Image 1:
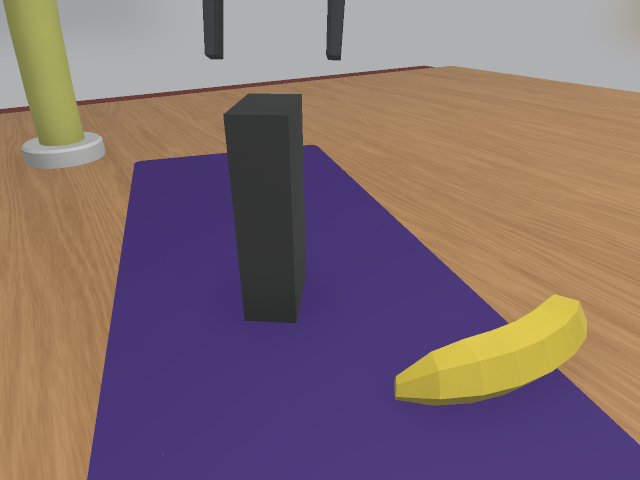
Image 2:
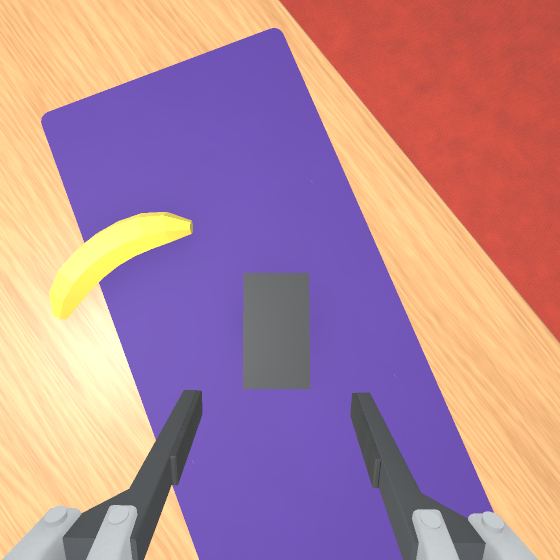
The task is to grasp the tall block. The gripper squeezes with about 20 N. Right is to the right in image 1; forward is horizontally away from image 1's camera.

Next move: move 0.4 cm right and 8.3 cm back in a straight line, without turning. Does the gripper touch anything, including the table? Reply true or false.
false
